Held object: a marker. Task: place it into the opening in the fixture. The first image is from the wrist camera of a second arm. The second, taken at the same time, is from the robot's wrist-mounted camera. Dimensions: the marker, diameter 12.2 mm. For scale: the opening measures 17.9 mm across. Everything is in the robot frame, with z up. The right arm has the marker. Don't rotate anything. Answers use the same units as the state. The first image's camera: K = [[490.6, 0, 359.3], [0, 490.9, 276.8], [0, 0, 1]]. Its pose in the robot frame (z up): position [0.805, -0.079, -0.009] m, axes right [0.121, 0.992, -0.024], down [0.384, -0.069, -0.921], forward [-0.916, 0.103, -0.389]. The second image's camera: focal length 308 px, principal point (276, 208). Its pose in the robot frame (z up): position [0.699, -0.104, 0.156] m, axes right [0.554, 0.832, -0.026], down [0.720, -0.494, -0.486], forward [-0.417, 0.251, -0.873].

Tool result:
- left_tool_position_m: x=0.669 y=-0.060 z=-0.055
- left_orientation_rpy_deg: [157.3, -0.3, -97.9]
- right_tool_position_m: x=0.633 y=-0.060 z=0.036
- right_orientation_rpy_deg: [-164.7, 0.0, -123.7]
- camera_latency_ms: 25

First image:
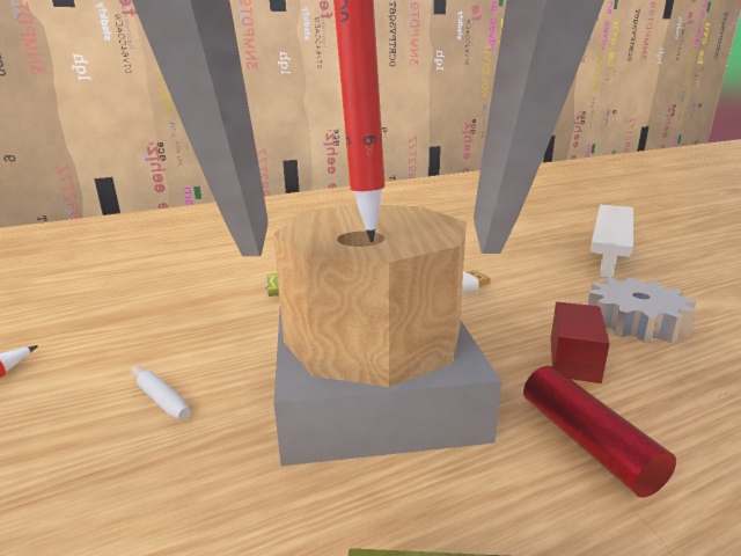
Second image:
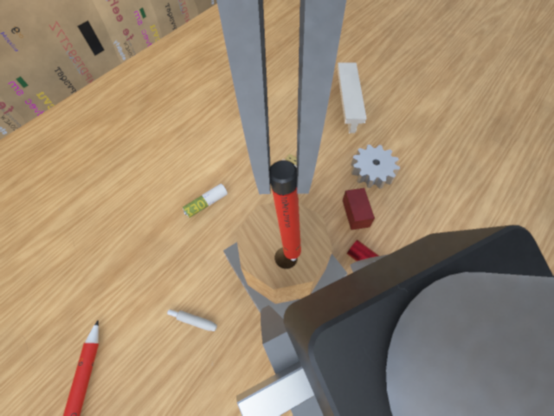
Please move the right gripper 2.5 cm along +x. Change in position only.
x=0.025 y=0.000 z=0.000
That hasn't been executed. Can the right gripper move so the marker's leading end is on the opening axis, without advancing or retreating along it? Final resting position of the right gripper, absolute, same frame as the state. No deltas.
x=0.628 y=-0.063 z=0.036
